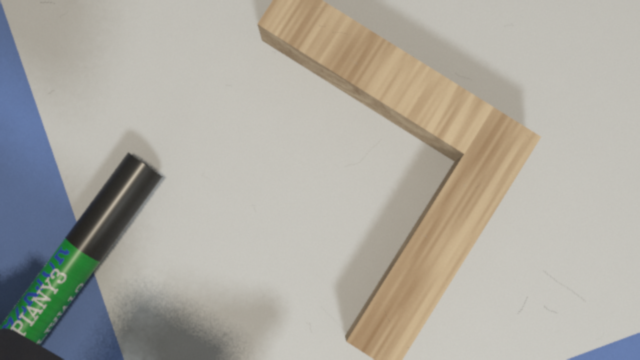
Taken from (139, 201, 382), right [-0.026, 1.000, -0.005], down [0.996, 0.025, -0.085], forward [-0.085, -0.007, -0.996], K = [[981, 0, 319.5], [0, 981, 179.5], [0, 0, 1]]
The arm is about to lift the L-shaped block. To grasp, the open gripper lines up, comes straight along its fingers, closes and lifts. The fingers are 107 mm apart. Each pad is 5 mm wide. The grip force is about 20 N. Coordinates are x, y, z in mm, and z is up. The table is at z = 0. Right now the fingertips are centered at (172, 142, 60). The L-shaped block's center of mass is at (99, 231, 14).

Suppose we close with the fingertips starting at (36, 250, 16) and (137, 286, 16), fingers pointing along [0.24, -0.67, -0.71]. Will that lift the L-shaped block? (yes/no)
no
